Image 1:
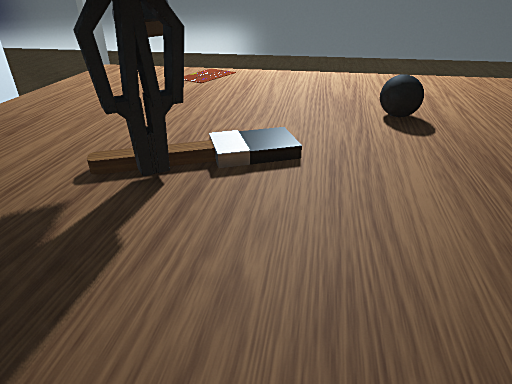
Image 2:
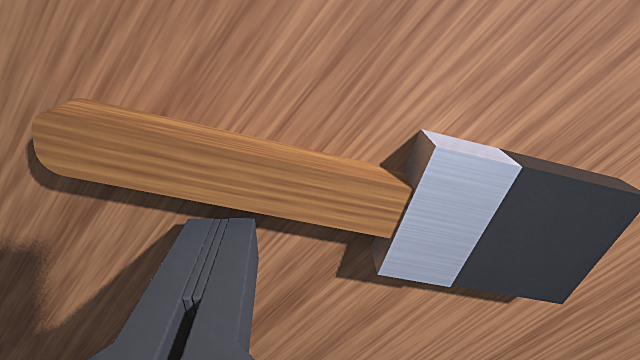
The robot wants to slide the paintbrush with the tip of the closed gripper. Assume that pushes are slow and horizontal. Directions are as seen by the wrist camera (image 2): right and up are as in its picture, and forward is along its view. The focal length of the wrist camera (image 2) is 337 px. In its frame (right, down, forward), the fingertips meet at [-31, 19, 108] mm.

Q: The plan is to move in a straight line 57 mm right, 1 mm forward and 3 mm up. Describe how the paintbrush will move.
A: It slides along with almost no turn.
